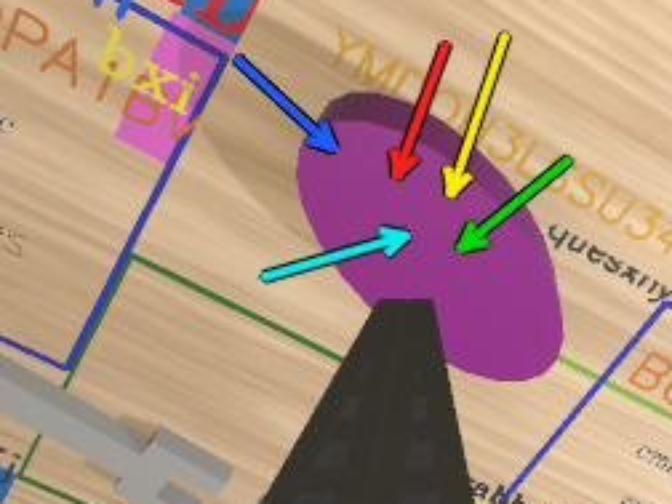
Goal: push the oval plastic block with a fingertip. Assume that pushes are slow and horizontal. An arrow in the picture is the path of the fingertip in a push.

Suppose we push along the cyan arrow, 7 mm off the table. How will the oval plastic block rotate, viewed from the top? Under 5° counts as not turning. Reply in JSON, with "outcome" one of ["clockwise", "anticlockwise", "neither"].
{"outcome": "neither"}
